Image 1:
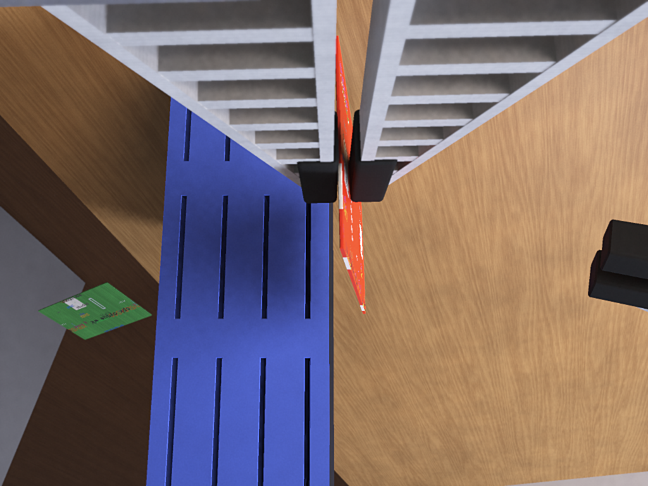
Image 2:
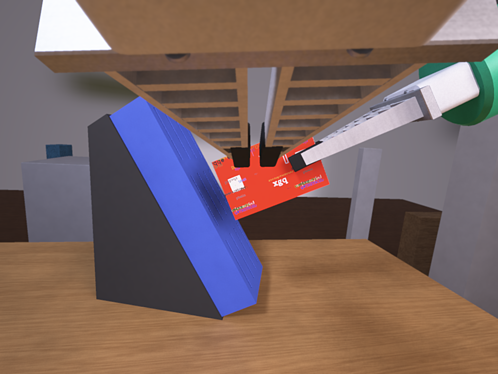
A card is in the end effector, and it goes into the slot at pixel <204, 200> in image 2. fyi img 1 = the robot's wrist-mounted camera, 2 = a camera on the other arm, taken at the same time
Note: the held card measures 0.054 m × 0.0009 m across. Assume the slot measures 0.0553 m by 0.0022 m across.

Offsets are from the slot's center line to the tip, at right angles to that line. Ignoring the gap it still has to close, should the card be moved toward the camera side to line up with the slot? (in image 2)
No
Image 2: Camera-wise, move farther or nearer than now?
Farther
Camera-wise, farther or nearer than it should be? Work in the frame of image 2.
Nearer
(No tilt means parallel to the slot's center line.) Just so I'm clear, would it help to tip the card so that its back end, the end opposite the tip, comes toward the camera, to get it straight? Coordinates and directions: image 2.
Yes
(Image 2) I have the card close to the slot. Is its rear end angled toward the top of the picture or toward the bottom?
Bottom
